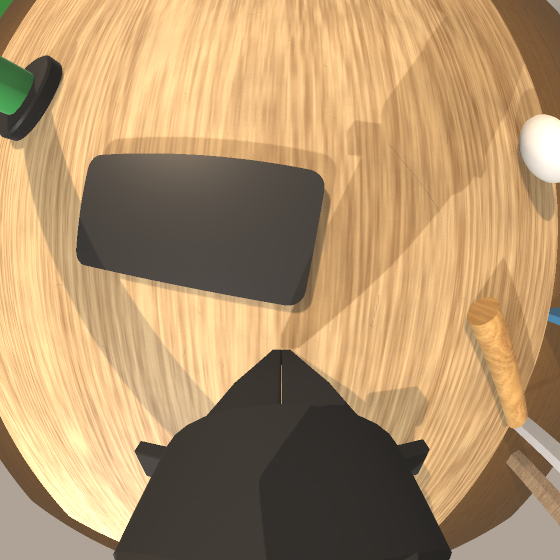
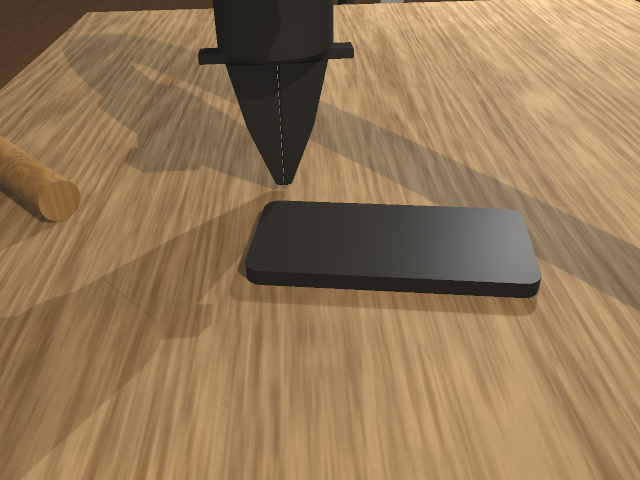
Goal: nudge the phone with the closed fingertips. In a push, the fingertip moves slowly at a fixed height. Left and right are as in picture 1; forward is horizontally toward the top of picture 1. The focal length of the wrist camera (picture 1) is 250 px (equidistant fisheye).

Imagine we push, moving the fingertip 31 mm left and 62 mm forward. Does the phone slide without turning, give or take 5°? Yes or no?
No

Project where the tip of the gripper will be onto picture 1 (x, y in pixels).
[224, 245]

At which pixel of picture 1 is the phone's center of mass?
[179, 218]

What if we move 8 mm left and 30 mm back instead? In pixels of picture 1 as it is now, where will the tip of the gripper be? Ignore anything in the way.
[269, 396]

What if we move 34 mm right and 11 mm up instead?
[343, 362]

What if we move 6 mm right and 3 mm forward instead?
[292, 351]
